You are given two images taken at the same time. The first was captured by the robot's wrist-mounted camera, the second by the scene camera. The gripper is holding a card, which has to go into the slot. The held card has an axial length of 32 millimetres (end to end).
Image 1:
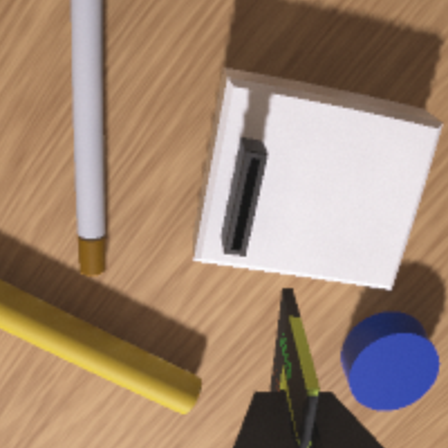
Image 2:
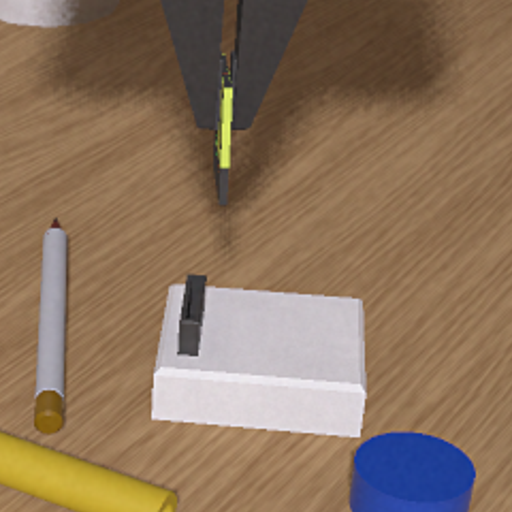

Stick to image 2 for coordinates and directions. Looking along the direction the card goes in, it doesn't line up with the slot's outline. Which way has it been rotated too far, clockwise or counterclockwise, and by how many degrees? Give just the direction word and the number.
counterclockwise 7
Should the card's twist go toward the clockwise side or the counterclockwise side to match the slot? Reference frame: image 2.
clockwise
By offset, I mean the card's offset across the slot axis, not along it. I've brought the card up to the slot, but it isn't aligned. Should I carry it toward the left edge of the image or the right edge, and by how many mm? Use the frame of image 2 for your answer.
The left edge, 5.2 mm
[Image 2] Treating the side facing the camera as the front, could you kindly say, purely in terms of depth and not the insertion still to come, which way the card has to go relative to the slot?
Toward the back
